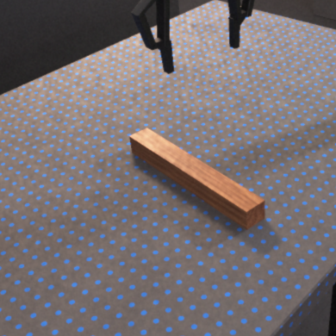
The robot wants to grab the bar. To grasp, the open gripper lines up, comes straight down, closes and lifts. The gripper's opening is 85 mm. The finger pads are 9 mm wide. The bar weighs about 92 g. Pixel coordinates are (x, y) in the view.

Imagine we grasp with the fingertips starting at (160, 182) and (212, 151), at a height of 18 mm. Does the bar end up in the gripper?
Yes
